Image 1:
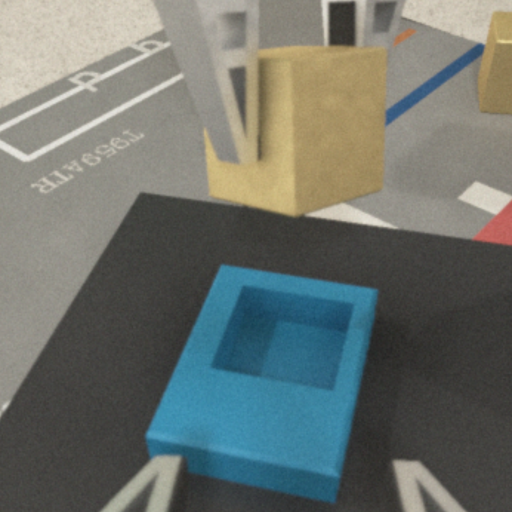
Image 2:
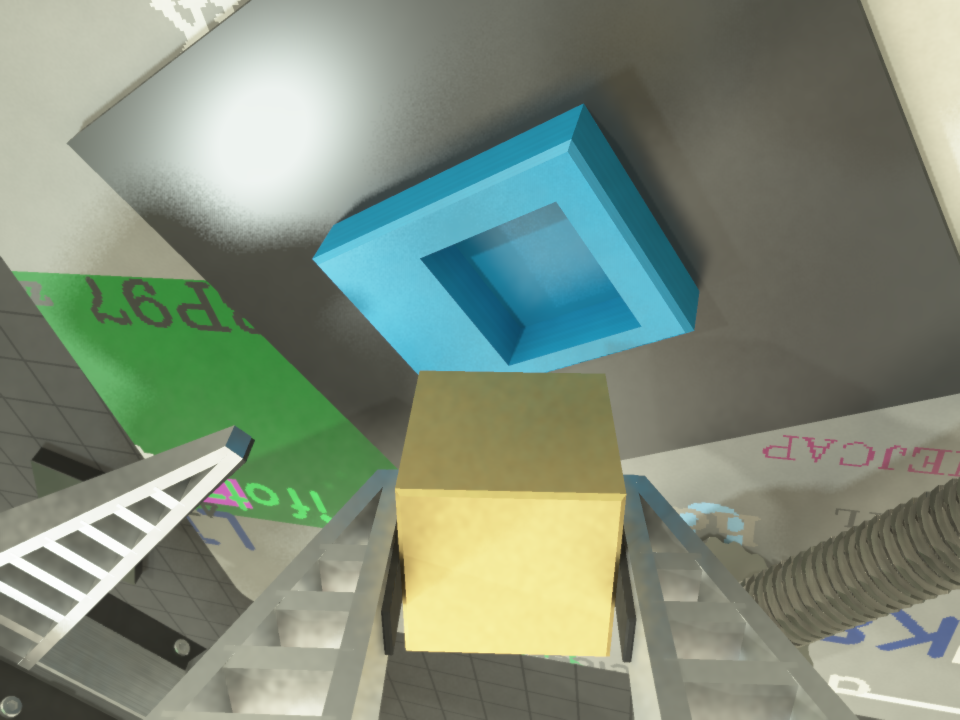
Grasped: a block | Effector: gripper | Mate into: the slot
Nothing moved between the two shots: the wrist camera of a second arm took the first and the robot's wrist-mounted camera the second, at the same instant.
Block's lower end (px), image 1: [295, 194]
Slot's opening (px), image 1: [284, 334]
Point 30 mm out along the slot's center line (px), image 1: [286, 244]
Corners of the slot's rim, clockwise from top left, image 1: [242, 285], [354, 303], [333, 391], [209, 367]
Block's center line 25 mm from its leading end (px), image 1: [292, 76]
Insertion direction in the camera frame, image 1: [0.02, 0.66, 0.75]
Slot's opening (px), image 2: [529, 292]
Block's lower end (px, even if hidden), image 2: [510, 445]
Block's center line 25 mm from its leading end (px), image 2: [509, 554]
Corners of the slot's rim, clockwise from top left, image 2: [419, 258], [556, 201], [641, 326], [508, 366]
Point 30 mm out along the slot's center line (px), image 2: [491, 407]
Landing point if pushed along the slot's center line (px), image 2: [559, 284]
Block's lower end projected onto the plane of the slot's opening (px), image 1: [292, 317]
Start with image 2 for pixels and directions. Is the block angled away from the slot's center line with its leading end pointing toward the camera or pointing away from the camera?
Away
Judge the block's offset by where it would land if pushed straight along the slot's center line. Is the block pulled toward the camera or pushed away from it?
pulled
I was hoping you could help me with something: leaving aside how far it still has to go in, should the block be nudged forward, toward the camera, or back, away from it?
back
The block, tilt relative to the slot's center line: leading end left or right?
Left
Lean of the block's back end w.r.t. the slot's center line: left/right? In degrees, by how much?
Right, 9°
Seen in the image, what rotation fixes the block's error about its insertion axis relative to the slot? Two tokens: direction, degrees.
anticlockwise 33
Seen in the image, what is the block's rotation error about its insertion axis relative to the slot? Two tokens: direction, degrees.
clockwise 33
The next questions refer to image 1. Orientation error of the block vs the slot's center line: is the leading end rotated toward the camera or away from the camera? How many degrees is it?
Toward, 21°
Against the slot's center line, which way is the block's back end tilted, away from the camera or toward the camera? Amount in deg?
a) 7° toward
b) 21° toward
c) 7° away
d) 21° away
d
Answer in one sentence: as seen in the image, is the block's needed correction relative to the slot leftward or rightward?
Its needed correction is leftward.
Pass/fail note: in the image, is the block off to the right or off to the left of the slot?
Off to the right
